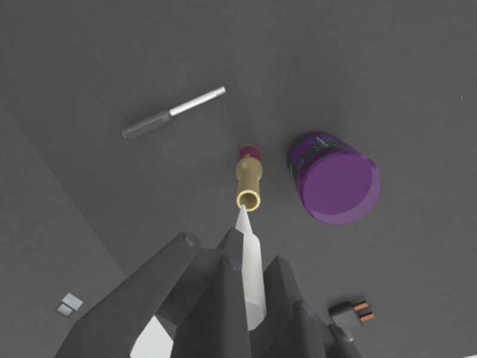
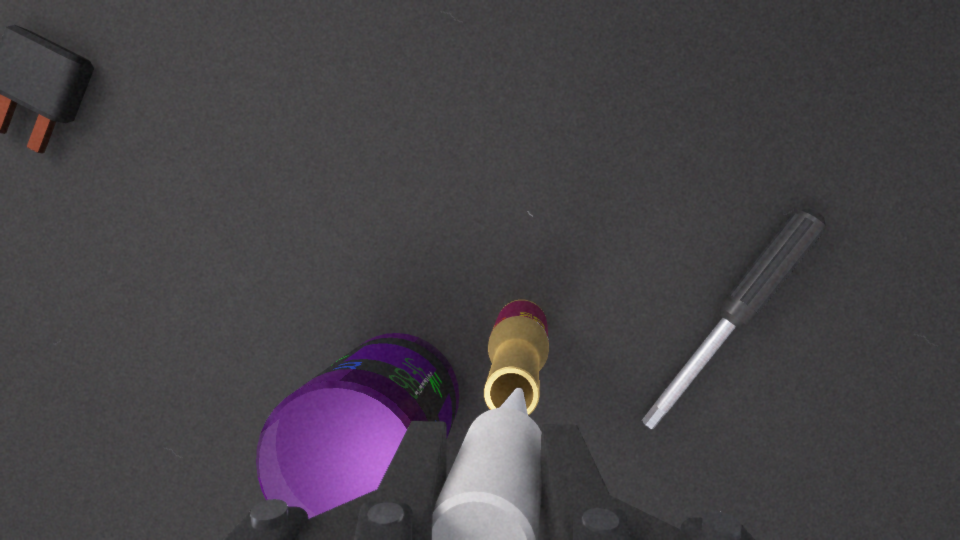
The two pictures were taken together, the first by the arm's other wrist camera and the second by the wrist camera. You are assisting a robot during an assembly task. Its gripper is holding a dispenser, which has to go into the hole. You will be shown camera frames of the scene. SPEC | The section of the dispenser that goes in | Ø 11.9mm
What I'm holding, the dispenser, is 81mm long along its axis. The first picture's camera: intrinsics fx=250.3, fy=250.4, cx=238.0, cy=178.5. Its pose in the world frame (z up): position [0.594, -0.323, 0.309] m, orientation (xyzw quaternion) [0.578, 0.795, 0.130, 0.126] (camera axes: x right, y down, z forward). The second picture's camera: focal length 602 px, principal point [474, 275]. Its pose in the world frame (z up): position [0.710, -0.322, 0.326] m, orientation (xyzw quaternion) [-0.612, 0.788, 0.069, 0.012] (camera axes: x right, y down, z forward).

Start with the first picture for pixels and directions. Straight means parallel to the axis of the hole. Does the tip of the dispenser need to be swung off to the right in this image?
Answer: Yes.

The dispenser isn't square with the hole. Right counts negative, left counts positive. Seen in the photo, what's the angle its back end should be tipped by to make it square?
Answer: 1.9°

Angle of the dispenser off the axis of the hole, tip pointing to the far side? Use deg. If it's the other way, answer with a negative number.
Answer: -1.4

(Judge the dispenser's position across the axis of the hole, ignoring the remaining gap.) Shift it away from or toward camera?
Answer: Toward

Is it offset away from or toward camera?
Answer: Away
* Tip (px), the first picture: [243, 206]
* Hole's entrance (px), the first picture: [248, 201]
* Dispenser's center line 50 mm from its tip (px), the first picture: [243, 258]
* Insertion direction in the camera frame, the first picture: [0.05, -0.35, 0.93]
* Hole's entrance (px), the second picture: [511, 394]
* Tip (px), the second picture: [518, 392]
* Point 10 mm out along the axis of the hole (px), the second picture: [510, 404]
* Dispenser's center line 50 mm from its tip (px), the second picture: [500, 464]
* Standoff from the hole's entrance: 6.1 mm
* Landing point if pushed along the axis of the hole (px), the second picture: [519, 385]
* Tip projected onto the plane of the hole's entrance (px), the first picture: [243, 202]

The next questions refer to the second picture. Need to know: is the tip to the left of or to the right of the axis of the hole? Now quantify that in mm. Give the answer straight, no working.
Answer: Right, 1.9 mm

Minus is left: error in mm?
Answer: 1.9 mm
